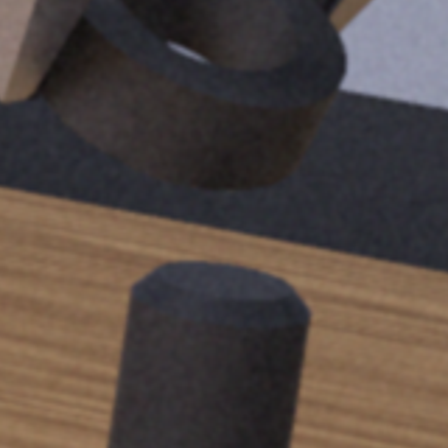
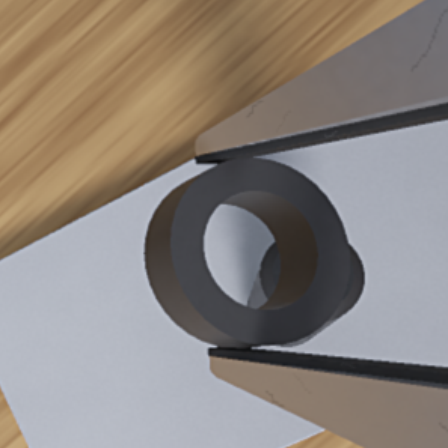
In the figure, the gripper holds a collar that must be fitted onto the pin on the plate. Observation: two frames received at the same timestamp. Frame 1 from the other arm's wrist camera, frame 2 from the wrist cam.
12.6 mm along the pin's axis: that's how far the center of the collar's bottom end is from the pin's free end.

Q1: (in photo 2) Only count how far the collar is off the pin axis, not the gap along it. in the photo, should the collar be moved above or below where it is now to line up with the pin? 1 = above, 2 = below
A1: 2

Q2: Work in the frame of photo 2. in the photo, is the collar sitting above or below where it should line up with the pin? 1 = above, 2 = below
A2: 1

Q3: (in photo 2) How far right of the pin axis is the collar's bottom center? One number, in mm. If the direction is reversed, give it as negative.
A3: -12

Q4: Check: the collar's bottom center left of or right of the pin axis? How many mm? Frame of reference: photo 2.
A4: Left, 12 mm

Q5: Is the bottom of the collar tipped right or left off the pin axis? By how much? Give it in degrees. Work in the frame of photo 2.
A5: Left, 26.8°

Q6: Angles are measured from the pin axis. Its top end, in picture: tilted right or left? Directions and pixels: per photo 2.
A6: right

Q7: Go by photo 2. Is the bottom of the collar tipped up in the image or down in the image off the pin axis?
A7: Up

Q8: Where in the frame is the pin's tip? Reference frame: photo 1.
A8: [224, 279]

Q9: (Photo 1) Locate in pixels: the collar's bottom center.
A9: [167, 93]

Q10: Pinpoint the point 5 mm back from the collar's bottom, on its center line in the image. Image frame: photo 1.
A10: [189, 47]

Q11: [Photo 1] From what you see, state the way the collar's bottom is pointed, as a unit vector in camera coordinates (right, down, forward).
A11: [-0.42, 0.80, 0.44]

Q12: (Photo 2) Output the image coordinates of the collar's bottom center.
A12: [227, 259]

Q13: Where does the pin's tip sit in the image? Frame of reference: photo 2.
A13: [312, 273]

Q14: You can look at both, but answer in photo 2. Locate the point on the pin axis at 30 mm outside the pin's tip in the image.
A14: [340, 236]

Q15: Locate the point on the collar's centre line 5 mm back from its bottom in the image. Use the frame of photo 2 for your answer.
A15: [246, 254]

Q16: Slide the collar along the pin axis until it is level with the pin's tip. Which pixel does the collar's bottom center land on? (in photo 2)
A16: [226, 272]

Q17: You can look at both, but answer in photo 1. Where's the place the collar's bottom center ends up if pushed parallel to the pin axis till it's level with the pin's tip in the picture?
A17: [145, 238]

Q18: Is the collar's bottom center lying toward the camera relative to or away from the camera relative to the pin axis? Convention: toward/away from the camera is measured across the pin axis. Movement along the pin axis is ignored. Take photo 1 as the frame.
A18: Away

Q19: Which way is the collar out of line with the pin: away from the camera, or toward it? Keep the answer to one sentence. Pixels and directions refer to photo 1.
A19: It is out of line away from the camera.
